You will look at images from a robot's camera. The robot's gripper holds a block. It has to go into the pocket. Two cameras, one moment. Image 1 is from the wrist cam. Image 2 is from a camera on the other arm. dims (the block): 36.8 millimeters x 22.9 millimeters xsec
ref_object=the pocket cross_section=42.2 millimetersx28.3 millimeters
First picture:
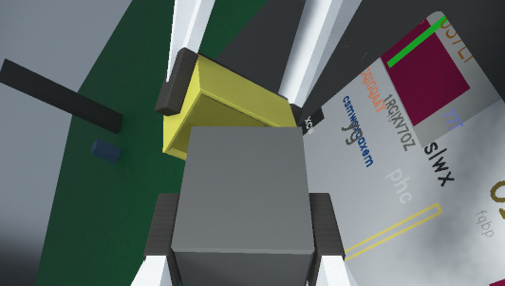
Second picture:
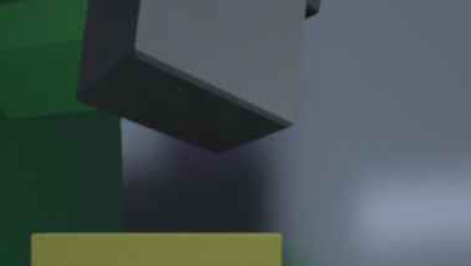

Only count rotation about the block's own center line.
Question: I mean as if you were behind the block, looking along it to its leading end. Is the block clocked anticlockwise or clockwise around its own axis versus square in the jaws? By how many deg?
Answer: 0.3 degrees anticlockwise

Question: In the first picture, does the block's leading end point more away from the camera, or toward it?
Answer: Away

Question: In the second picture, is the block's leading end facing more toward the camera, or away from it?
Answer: Toward

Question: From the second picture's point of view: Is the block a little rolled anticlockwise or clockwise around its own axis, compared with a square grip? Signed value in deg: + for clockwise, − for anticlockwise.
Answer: 0.3

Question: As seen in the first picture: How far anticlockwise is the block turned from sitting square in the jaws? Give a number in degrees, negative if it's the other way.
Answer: 0.3
